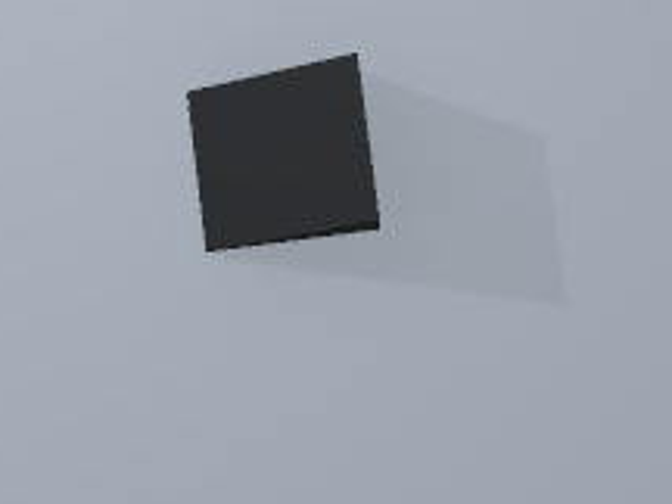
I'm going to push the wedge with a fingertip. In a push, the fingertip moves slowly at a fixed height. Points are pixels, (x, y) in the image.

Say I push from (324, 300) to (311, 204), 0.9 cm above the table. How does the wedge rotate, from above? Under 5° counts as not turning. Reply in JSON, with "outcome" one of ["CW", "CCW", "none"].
{"outcome": "none"}
